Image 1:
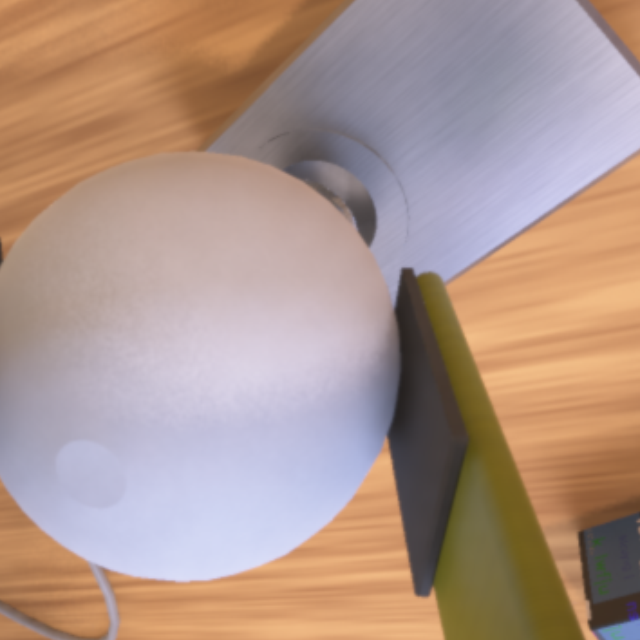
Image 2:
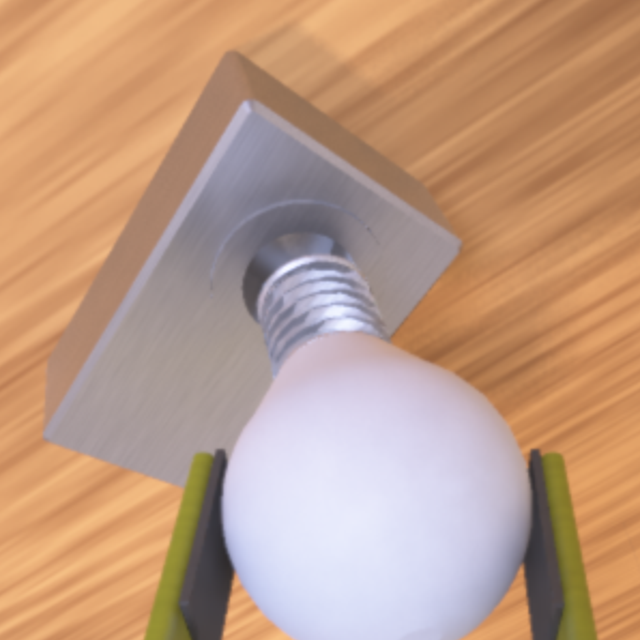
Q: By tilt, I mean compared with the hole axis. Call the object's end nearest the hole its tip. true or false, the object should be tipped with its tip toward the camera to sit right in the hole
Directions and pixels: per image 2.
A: false
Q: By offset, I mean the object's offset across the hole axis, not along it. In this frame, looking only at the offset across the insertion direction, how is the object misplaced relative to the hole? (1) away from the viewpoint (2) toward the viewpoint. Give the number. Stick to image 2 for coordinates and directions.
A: 2
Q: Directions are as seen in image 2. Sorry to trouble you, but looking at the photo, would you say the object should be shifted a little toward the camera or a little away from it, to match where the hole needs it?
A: away
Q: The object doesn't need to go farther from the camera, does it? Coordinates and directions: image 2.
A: Yes, it does.
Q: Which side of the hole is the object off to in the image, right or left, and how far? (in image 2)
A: Right, 1.9 mm
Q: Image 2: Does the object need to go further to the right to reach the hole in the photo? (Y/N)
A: N
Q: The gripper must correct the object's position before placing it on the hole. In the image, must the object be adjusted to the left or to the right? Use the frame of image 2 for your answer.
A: To the left
